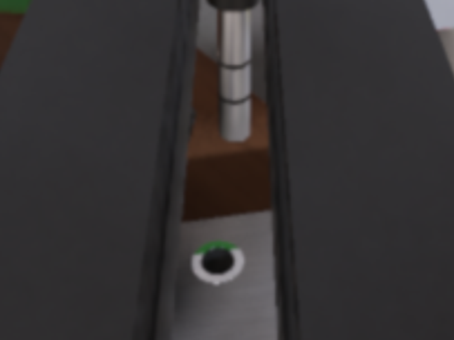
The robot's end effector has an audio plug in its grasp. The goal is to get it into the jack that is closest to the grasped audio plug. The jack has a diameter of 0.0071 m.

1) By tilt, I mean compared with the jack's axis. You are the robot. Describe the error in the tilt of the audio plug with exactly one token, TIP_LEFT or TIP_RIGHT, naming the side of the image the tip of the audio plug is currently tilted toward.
TIP_LEFT
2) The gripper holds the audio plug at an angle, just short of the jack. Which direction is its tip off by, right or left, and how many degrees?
Left, 5 degrees
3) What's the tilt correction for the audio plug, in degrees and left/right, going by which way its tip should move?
5° right
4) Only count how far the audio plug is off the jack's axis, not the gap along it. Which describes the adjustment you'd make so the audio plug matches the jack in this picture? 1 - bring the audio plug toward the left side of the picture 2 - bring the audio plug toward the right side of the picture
1
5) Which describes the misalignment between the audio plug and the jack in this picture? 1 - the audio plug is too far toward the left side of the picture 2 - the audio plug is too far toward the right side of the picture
2
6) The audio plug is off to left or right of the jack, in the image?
Right
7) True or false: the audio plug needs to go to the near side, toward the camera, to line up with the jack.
True
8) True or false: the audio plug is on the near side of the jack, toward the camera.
False
